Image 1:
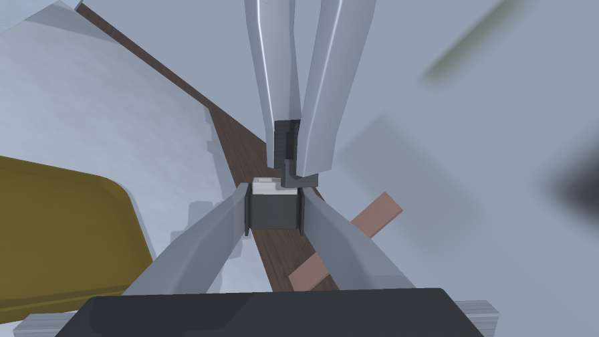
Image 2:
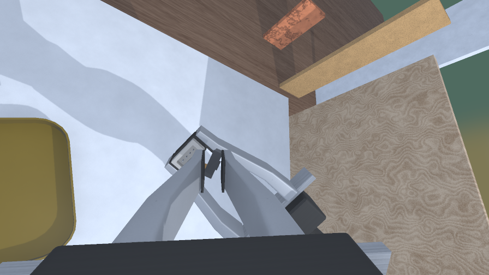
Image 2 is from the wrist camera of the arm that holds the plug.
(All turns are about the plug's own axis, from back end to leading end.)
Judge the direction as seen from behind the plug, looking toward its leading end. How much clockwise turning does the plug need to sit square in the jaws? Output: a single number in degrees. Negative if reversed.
-23
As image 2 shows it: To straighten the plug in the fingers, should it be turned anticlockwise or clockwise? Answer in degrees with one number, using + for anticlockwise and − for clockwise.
+23
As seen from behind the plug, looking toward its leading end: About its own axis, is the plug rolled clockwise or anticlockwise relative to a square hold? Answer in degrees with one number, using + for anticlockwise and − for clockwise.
-23
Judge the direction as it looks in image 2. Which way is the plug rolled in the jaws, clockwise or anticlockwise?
Clockwise
